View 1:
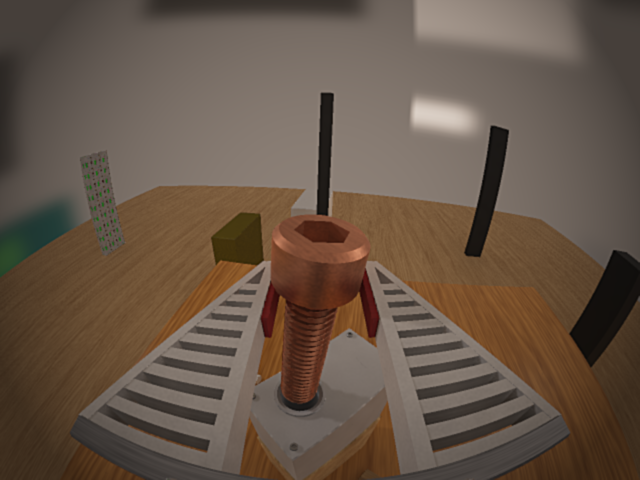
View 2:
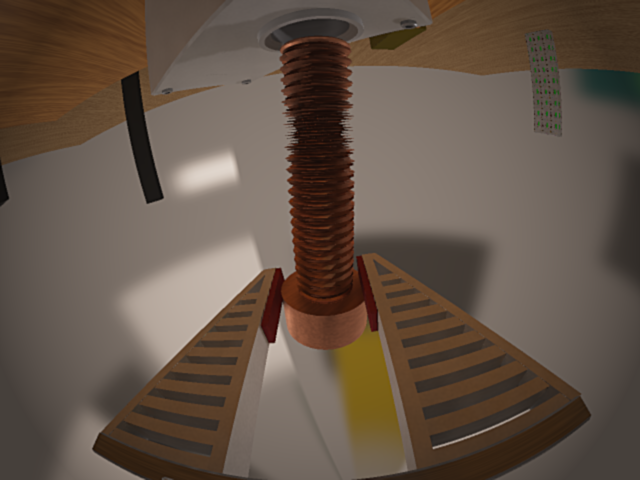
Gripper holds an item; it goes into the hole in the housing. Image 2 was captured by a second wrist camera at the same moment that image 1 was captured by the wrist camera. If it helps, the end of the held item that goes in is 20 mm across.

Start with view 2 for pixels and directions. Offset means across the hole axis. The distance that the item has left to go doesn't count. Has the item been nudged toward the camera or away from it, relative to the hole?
Away from it
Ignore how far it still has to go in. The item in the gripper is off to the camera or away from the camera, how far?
Away from the camera, 1.3 mm.
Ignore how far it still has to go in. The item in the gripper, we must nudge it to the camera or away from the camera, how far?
To the camera, 1.3 mm.
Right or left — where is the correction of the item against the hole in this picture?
Left
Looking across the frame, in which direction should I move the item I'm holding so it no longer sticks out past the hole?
To the left.
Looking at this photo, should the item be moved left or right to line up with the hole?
It should be moved left.
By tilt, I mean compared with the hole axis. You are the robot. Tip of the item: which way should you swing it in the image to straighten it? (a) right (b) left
b
